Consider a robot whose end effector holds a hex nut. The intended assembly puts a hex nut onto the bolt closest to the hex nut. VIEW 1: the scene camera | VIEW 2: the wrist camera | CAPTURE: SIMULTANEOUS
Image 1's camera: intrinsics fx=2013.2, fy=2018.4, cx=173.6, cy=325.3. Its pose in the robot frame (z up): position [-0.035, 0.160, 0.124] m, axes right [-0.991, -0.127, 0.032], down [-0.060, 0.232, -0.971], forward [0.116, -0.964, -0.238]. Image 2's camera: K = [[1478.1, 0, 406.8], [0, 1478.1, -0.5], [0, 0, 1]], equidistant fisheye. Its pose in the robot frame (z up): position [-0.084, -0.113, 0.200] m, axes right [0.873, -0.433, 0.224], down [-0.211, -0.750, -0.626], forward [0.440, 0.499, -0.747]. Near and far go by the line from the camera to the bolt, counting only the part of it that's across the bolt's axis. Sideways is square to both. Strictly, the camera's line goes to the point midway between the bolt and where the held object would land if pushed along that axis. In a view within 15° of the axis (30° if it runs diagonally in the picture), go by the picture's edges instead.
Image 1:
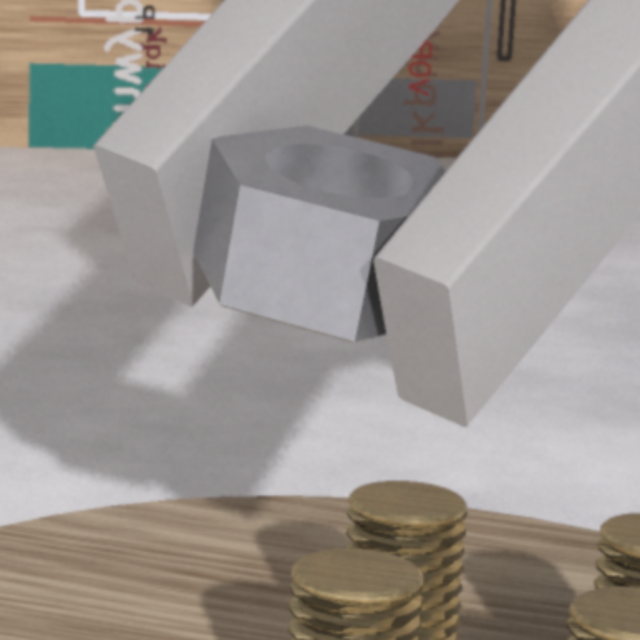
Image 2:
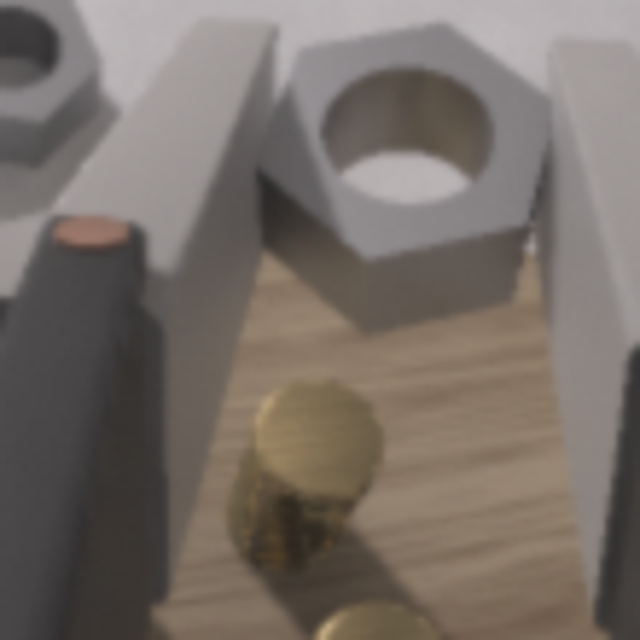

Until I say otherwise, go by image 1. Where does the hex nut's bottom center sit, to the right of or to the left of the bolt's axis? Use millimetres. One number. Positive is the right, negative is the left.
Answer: -6
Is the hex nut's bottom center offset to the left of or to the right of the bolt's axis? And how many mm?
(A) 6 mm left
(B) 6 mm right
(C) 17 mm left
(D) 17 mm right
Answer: A
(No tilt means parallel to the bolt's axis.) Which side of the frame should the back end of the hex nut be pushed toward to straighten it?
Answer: Left
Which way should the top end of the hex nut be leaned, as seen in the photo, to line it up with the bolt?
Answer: Left
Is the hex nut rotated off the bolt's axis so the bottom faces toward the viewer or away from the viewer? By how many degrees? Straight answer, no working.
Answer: 9 degrees away
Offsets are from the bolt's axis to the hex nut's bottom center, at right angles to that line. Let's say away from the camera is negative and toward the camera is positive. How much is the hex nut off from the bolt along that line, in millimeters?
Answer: +8 mm
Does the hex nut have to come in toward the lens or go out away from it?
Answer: out
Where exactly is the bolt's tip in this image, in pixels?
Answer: (357, 569)
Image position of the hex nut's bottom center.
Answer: (318, 287)
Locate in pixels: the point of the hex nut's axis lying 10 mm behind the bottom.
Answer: (334, 201)
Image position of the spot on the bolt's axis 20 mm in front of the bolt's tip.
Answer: (366, 405)
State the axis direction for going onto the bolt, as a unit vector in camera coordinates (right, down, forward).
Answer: [-0.03, 0.97, 0.24]
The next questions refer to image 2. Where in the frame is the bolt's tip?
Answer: (321, 436)
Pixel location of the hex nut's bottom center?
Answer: (403, 216)
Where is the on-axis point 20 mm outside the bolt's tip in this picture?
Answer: (354, 364)
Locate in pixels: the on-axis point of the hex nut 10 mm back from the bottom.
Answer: (407, 155)
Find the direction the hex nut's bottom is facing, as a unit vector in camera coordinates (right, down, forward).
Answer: [-0.03, 0.69, 0.72]
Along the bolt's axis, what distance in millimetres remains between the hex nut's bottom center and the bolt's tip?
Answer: 35 mm
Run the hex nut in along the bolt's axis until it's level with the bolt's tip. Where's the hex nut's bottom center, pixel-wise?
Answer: (338, 364)
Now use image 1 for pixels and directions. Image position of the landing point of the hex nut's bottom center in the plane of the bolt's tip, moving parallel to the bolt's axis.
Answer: (303, 589)
